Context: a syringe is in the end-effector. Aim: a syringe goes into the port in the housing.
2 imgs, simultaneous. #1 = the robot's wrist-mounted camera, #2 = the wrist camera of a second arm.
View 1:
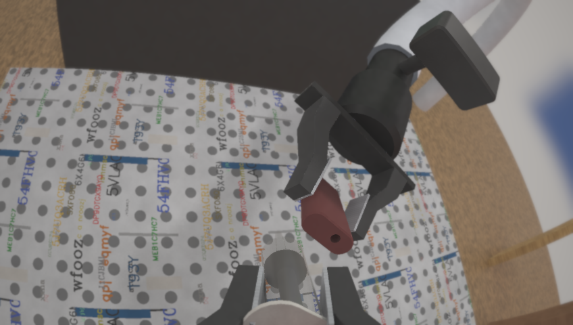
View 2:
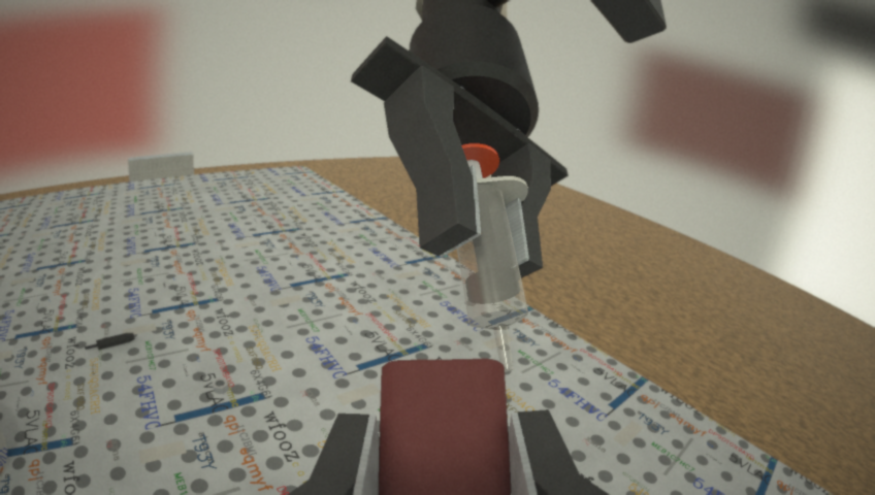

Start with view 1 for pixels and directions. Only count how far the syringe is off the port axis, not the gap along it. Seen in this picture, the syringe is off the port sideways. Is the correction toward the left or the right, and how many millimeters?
Toward the right, 29.1 mm
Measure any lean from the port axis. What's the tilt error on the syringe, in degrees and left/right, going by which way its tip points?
9° left
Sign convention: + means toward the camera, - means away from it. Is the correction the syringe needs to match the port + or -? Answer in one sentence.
The correction is -.
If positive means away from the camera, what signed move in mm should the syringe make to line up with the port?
+6.5 mm
